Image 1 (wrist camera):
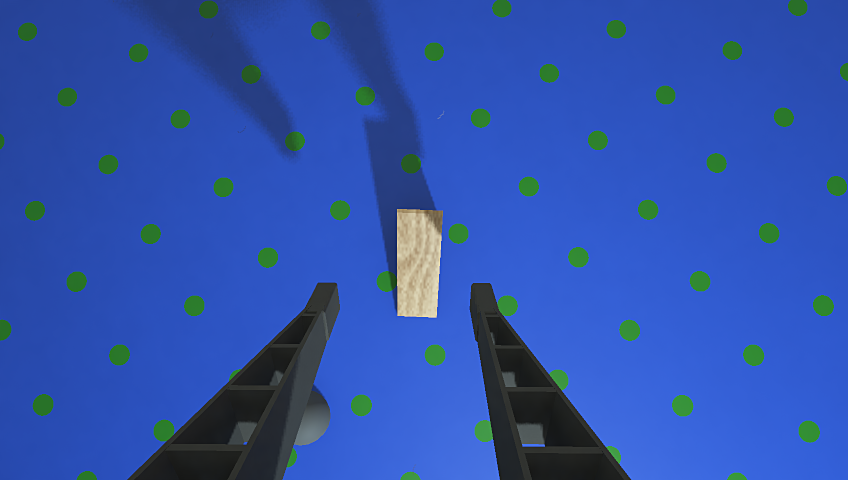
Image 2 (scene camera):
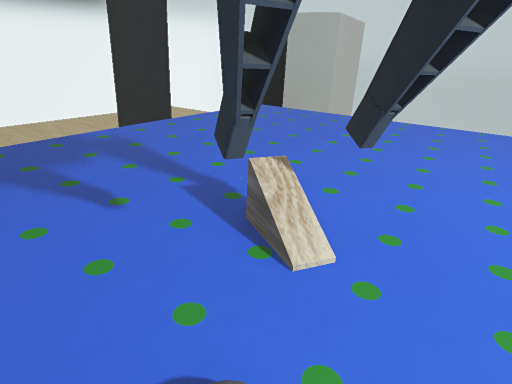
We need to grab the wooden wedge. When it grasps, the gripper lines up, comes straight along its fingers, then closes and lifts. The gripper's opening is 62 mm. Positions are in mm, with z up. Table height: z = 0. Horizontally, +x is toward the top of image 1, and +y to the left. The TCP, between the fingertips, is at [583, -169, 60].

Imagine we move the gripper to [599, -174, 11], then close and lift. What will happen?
It's held firmly, and lifts cleanly.
